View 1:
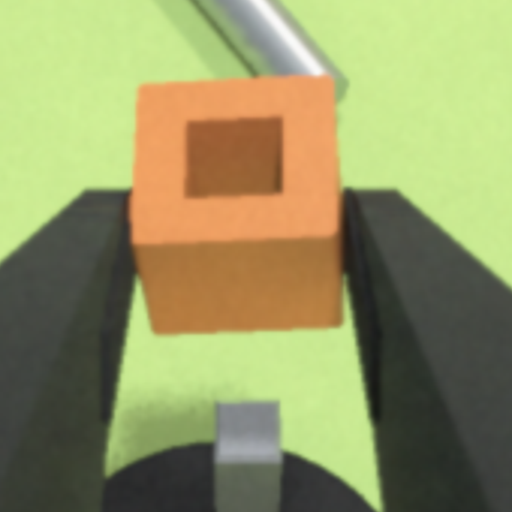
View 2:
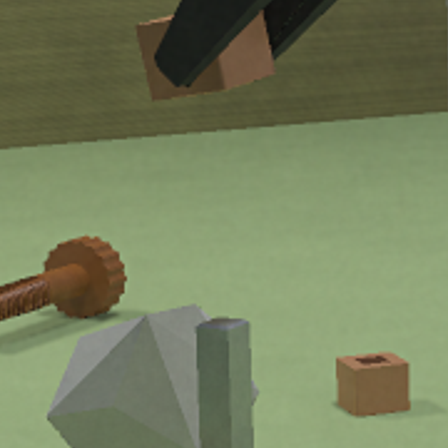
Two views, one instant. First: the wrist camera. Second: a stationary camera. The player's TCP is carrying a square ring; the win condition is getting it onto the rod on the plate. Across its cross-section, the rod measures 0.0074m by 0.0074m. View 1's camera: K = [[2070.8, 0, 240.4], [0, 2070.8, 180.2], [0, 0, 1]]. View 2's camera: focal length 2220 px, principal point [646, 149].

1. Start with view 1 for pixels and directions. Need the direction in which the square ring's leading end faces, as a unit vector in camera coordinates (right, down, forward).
[0.09, 0.60, 0.80]
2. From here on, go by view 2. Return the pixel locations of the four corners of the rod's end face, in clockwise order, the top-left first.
[200, 323], [218, 316], [245, 319], [227, 325]
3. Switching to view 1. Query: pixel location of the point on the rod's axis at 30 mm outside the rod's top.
[249, 319]
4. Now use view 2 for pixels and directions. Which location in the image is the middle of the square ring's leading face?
[214, 87]
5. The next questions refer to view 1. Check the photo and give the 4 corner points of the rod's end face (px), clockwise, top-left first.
[220, 402], [275, 402], [275, 454], [220, 454]
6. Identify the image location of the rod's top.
[247, 428]
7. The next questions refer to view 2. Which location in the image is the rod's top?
[222, 321]
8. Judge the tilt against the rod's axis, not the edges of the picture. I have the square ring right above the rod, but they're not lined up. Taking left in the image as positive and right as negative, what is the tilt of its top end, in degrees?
10°
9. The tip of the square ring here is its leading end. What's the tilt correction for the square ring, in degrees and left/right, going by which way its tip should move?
10° left
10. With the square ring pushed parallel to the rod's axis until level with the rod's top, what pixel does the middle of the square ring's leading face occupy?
[222, 321]
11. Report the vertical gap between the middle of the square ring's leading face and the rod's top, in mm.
45 mm
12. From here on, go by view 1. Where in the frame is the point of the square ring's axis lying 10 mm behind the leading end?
[238, 188]
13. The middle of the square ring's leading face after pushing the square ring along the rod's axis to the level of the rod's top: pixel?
[246, 428]
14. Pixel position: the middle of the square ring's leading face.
[248, 253]
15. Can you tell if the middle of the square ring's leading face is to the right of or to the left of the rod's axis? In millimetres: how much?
0 mm
